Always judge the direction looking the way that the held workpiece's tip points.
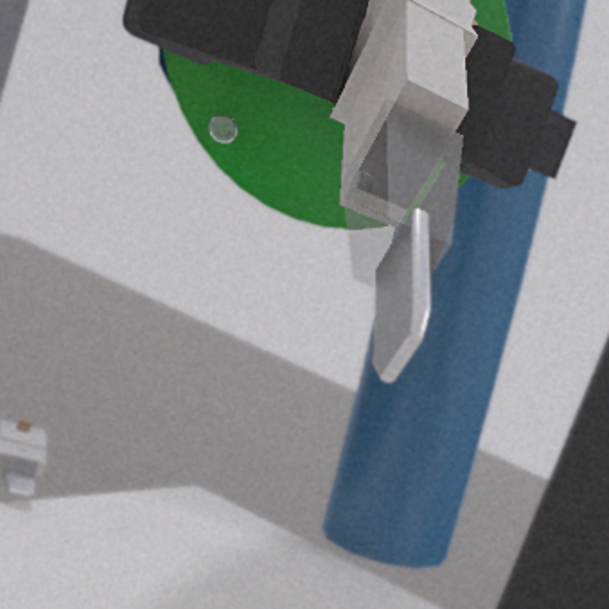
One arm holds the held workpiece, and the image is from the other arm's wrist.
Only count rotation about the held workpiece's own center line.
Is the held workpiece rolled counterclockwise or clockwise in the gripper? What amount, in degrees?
Counterclockwise, 3°

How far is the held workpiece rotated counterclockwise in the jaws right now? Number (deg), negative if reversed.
3
